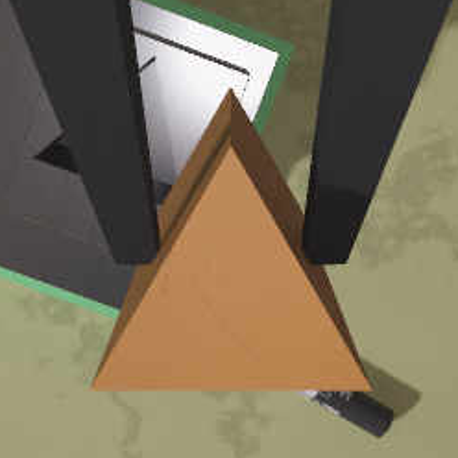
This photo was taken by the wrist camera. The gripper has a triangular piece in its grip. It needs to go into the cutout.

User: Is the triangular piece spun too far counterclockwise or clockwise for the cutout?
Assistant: Counterclockwise

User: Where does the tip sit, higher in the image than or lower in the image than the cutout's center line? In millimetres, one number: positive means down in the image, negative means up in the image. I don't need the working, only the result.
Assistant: 7

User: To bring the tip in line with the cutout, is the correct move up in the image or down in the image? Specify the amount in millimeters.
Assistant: 7 mm up

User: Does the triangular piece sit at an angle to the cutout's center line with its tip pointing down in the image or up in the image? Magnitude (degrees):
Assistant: 0 degrees

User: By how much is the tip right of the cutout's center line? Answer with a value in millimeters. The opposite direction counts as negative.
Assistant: 28

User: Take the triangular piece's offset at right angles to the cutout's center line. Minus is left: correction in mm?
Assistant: -28 mm
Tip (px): (230, 170)
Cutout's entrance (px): (123, 143)
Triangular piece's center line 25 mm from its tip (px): (230, 183)
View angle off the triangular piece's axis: 8 degrees
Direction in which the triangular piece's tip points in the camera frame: [0.00, -0.20, 0.98]

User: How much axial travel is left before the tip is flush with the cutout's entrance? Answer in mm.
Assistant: Unclear from nearly end-on: about 0 to 19 mm. A look from the side would help.
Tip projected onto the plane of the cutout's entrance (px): (230, 169)
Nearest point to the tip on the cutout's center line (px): (123, 143)
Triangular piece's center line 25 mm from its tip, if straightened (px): (230, 183)
